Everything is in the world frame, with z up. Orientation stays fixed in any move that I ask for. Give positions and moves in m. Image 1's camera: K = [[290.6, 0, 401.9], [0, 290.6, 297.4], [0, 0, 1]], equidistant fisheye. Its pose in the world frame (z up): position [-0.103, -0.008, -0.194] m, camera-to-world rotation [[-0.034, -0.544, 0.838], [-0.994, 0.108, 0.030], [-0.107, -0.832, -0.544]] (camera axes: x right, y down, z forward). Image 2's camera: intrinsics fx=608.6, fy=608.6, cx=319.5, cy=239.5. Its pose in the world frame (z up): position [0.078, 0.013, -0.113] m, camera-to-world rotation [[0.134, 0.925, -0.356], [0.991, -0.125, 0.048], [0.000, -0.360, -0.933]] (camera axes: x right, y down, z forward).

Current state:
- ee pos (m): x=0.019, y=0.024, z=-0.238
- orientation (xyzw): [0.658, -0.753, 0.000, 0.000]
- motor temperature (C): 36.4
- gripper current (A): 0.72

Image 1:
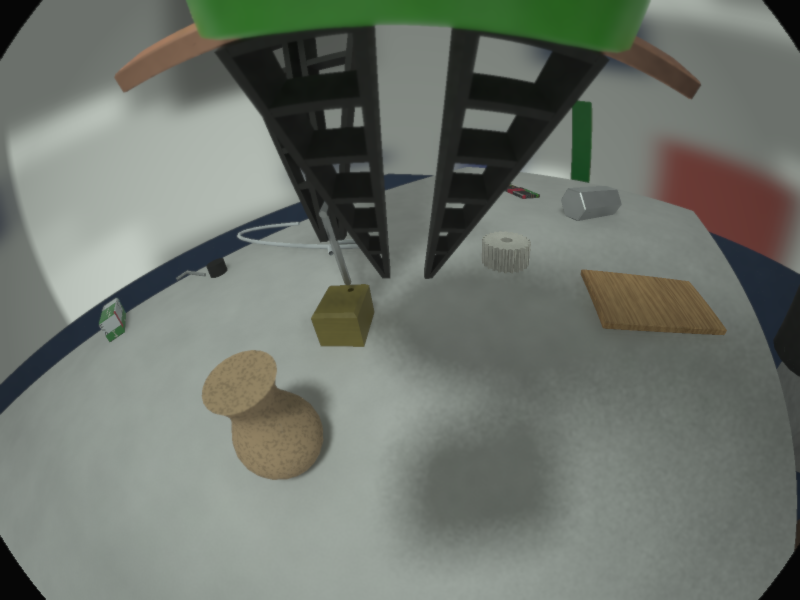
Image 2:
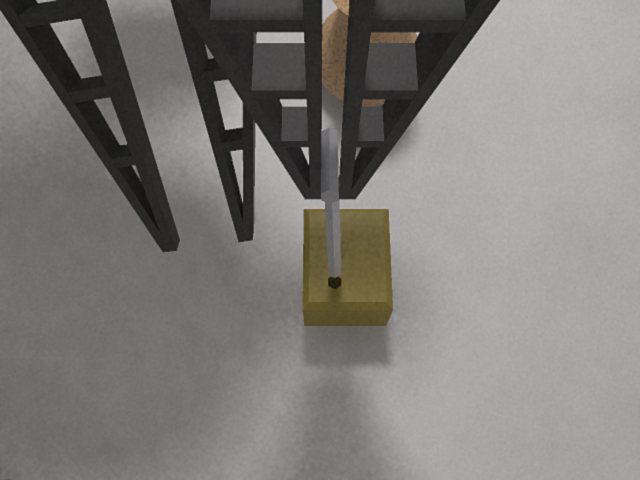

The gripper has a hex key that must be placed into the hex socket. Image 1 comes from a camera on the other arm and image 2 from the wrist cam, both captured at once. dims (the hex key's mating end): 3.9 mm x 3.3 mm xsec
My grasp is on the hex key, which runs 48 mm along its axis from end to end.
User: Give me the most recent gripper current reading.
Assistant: 0.72 A
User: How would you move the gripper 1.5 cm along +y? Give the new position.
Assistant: x=0.019, y=0.039, z=-0.238
